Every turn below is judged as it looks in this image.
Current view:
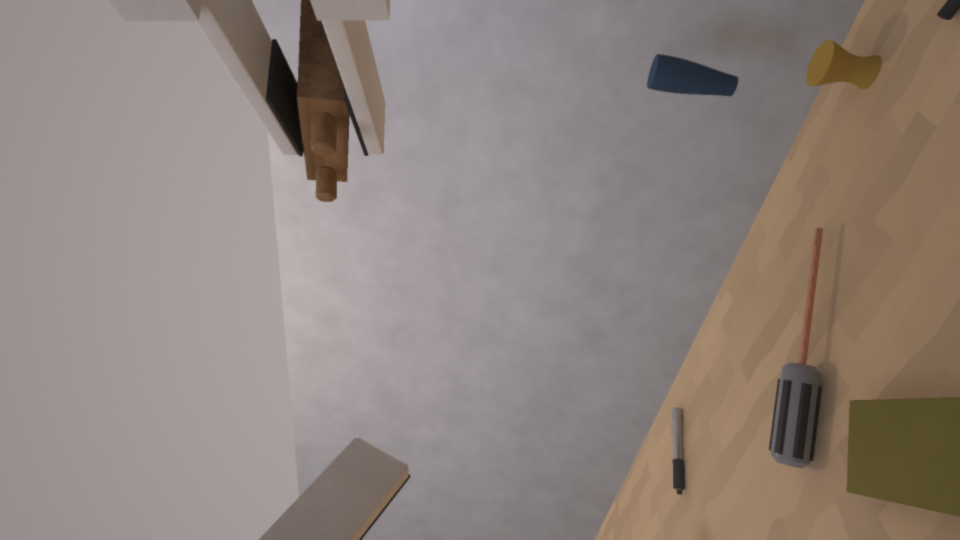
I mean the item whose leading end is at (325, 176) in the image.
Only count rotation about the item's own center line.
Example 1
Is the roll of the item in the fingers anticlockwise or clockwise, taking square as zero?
clockwise
